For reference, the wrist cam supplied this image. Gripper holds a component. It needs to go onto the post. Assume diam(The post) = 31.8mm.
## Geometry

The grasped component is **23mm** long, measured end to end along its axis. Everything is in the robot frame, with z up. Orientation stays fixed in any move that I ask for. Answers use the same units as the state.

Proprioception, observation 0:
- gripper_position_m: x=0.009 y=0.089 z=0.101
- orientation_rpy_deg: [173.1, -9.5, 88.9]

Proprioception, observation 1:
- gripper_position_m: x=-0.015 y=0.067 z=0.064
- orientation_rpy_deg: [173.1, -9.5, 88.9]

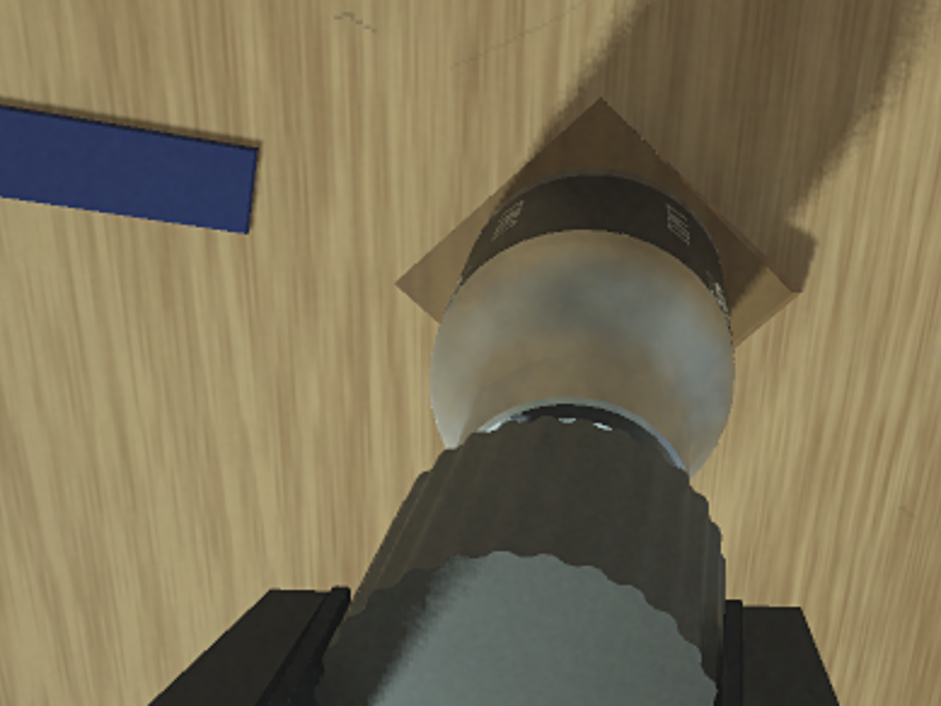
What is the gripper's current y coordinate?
0.067
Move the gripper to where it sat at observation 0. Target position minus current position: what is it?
x=0.024 y=0.022 z=0.037
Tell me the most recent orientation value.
[173.1, -9.5, 88.9]
